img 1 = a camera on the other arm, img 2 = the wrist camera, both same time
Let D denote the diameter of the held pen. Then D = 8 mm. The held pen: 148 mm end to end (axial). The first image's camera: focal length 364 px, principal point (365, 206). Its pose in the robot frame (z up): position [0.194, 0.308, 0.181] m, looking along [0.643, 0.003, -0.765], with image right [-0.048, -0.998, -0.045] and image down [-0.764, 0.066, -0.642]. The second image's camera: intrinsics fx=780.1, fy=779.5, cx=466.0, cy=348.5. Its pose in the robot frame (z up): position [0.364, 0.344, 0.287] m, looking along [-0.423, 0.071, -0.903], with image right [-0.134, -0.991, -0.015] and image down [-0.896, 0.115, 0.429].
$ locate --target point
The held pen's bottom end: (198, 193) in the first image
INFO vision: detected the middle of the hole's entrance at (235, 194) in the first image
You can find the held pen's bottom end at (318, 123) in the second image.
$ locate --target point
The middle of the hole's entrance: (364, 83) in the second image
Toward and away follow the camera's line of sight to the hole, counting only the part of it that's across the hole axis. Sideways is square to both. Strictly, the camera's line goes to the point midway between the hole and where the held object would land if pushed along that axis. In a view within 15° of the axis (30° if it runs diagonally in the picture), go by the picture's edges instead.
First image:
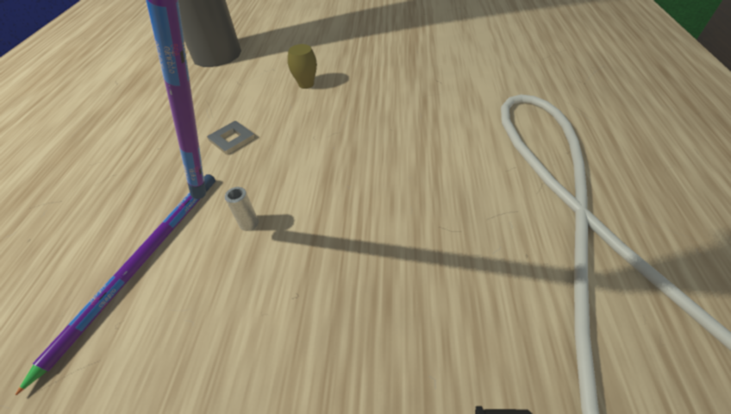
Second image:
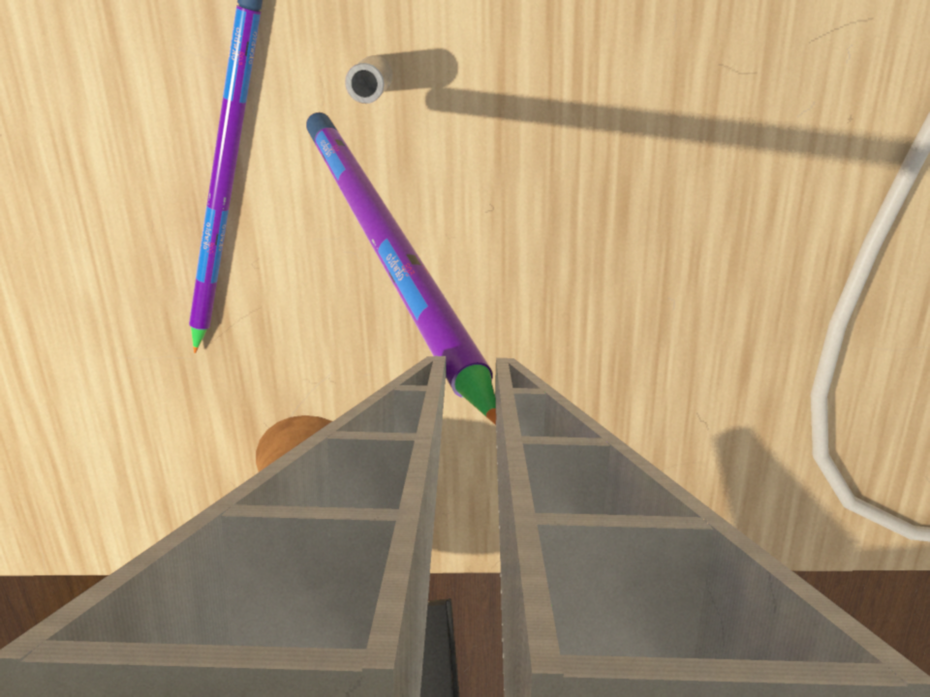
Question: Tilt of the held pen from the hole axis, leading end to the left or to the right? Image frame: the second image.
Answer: Left
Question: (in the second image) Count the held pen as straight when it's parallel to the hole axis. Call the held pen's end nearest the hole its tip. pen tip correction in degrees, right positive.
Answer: 21.2
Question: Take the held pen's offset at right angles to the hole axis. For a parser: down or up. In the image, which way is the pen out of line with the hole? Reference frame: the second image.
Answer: down
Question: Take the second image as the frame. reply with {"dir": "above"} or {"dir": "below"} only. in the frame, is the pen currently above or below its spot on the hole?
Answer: {"dir": "below"}
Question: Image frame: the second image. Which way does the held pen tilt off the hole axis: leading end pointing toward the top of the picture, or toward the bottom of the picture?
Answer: Up
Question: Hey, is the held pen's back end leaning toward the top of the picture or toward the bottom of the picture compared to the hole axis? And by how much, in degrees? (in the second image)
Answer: 10.5 degrees down
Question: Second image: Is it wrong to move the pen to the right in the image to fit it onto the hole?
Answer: No
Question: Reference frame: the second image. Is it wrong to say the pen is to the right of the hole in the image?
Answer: Yes
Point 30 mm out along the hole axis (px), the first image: (216, 155)
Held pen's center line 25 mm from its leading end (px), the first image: (193, 169)
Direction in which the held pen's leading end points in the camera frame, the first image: [-0.30, 0.43, 0.85]
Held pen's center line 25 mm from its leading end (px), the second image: (336, 153)
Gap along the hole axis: 12 mm
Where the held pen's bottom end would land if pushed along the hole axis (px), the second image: (324, 117)
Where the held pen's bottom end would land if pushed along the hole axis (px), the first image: (206, 207)
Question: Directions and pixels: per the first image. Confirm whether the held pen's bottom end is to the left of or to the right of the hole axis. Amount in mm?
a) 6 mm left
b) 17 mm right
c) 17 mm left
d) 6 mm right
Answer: c
